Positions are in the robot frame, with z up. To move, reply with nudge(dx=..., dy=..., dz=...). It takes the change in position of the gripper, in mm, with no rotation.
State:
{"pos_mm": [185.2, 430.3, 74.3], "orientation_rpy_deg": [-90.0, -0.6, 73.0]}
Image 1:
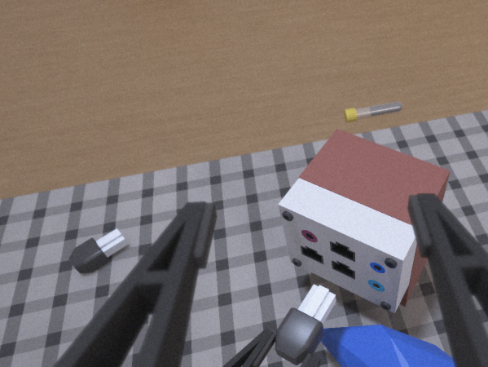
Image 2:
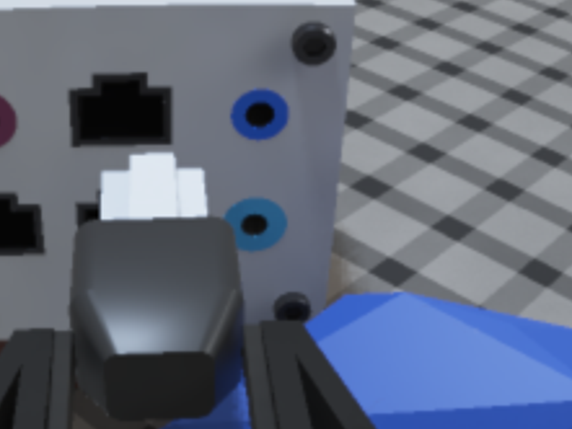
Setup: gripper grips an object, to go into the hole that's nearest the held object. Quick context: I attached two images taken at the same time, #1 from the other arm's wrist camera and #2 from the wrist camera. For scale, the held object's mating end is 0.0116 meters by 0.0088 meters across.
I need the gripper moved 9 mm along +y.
nudge(dx=0.0, dy=9.0, dz=0.0)
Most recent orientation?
[-90.0, -0.6, 73.0]
